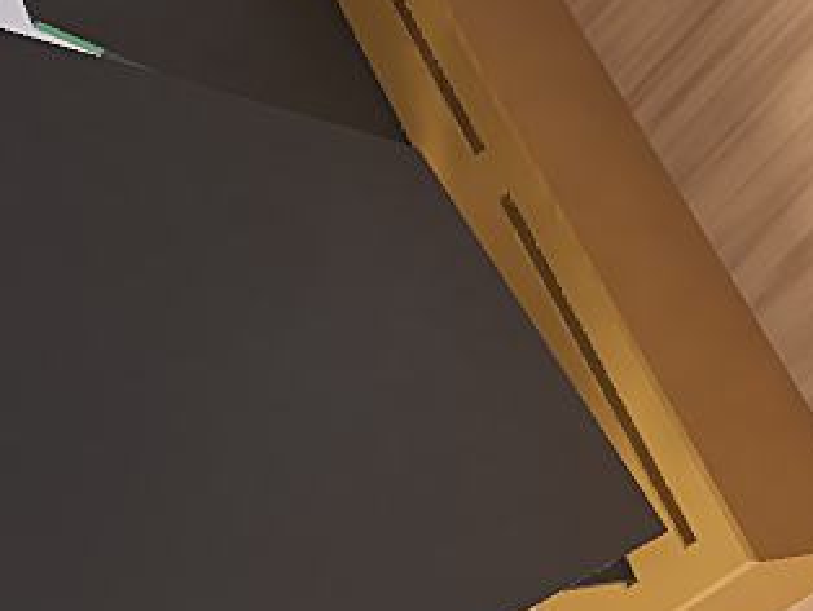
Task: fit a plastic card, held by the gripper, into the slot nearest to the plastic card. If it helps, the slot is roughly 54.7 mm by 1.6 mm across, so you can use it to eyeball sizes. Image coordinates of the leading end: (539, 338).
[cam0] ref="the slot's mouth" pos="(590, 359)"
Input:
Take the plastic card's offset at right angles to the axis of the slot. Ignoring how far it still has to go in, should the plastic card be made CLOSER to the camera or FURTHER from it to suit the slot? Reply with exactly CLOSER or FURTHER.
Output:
FURTHER
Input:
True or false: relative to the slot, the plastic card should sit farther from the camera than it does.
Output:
True
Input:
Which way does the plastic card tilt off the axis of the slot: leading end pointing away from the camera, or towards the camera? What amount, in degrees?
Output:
away, 9°
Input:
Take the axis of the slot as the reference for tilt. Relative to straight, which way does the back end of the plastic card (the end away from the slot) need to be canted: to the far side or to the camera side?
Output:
Far side
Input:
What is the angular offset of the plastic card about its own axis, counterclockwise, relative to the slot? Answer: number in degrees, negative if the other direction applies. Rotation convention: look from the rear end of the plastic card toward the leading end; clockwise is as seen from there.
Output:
0
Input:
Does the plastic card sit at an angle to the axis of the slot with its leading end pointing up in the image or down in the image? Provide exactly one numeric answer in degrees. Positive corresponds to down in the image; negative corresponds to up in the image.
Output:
-8
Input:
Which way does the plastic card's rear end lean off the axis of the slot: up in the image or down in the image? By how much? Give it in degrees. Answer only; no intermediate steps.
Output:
down, 8°
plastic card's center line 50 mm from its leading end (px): (178, 348)
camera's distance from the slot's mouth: 13.2 cm
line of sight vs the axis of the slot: 33°
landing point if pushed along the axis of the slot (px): (598, 354)
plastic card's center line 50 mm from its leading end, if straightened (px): (113, 226)
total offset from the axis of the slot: 1.3 mm
